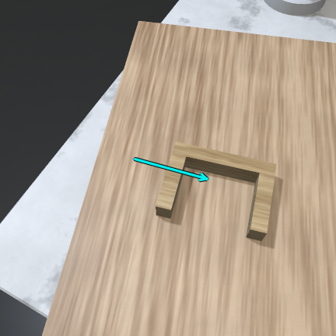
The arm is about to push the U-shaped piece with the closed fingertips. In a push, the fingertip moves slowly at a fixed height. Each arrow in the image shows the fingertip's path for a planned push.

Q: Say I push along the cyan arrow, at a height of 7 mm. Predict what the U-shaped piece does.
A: It slides along with almost no turn.
